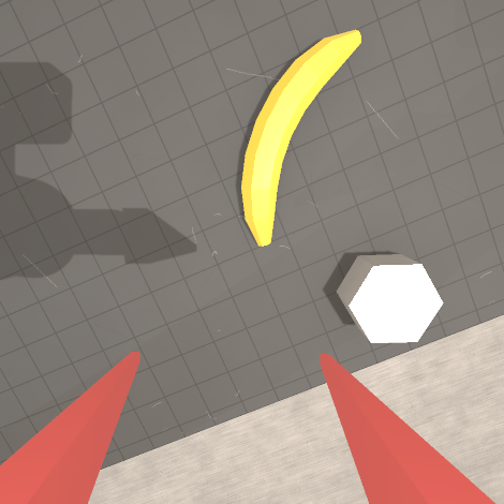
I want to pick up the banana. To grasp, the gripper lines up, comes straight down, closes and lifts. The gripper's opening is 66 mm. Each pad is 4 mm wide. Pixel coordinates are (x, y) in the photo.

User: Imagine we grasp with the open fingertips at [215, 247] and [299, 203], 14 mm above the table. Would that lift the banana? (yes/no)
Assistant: no
